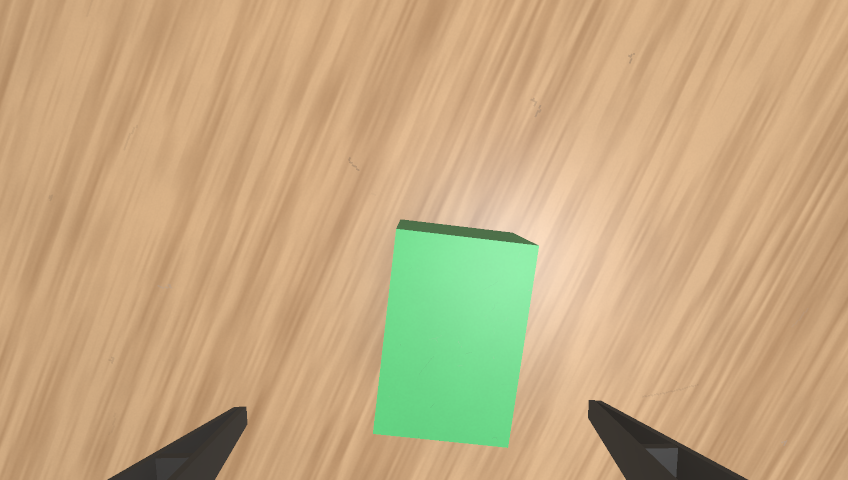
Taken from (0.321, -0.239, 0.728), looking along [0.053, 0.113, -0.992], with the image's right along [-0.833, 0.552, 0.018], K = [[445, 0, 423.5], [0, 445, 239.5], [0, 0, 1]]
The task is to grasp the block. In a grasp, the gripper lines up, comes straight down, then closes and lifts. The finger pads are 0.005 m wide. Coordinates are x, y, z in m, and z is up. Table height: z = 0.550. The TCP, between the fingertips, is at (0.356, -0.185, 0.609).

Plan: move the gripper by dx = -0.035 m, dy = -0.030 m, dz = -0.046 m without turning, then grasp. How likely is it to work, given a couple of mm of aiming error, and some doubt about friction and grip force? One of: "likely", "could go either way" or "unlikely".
likely
